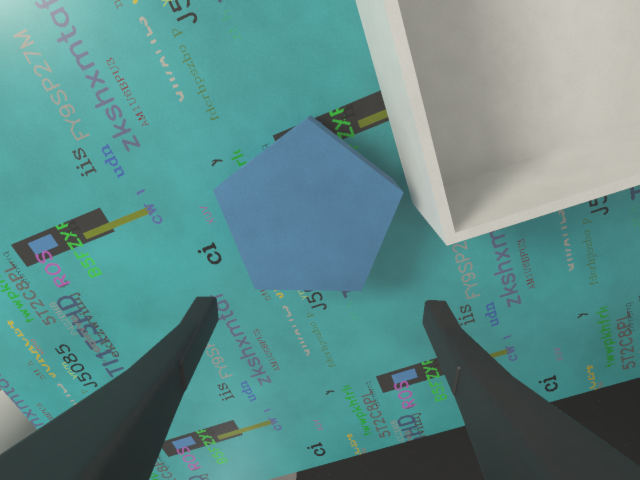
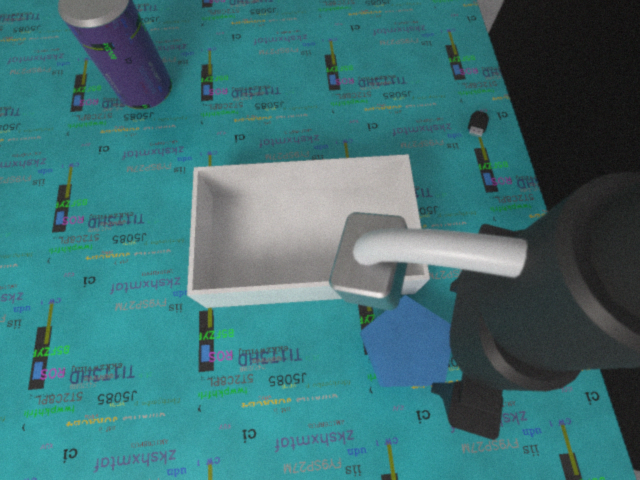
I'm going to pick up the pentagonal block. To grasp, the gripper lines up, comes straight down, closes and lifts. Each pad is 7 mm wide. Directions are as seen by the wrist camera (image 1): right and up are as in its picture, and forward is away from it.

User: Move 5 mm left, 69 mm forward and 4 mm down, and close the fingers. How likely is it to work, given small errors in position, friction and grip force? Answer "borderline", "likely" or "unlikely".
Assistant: unlikely

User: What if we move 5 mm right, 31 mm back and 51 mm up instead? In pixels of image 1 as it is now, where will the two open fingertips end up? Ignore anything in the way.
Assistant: [205, 139] and [474, 143]

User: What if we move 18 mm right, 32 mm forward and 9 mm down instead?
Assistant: [278, 315] and [443, 317]
